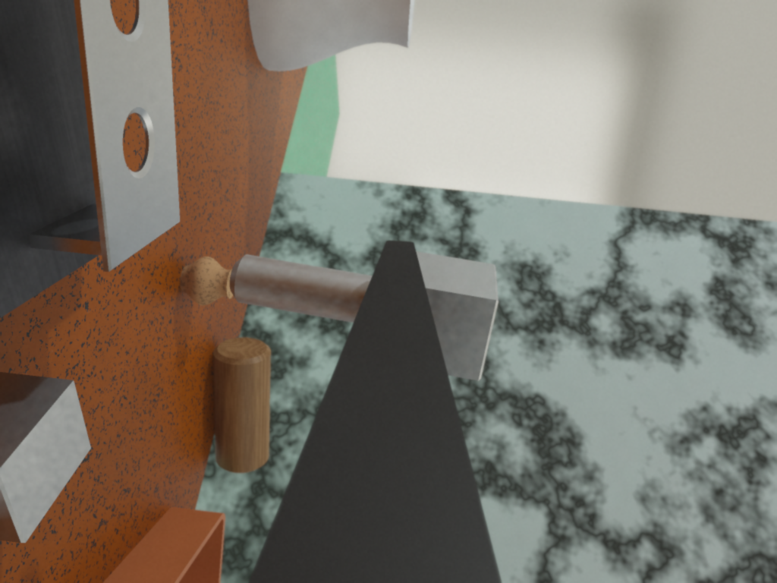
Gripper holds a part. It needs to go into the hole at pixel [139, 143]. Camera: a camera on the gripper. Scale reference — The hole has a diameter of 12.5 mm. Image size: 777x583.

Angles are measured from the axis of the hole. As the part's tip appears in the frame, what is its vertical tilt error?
Tip tilted up

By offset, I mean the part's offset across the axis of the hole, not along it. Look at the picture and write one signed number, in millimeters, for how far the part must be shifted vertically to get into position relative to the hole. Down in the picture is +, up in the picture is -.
-28 mm

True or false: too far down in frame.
True

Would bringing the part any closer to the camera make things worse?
No

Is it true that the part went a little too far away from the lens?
Yes

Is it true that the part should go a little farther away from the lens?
No

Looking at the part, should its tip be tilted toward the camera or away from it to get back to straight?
toward

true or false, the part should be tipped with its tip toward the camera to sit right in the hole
true
